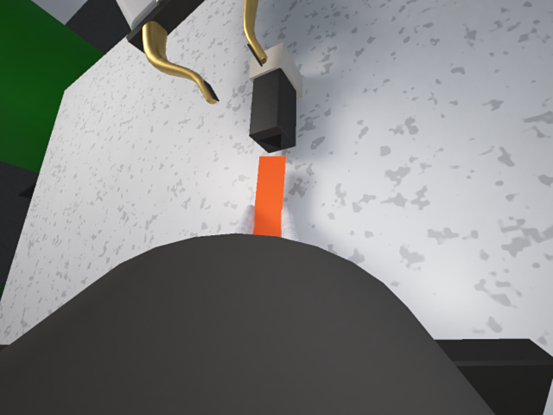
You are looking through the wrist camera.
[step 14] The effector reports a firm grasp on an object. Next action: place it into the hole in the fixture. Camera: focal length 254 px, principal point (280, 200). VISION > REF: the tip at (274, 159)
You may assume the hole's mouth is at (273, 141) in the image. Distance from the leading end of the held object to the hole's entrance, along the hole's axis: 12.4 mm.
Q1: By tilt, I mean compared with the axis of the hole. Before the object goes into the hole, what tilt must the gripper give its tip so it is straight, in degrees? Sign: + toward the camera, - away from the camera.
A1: -5°

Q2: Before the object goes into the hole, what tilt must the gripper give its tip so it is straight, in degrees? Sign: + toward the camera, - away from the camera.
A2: -5°

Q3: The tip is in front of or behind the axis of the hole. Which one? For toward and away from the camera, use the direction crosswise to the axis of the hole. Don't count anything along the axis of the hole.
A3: Behind

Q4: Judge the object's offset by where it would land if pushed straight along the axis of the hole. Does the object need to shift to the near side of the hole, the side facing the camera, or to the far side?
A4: near

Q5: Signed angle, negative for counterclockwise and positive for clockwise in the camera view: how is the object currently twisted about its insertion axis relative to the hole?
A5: 18°

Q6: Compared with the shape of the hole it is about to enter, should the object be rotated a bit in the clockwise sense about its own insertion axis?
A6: No

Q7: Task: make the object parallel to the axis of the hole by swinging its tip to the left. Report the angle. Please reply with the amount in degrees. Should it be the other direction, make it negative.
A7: 2

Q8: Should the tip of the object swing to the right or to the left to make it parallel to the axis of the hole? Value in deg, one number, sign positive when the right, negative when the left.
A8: -2

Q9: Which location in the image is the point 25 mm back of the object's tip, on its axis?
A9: (271, 194)

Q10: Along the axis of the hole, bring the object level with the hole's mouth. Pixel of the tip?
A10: (274, 143)

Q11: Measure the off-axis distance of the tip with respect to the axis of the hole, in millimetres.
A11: 3.0 mm
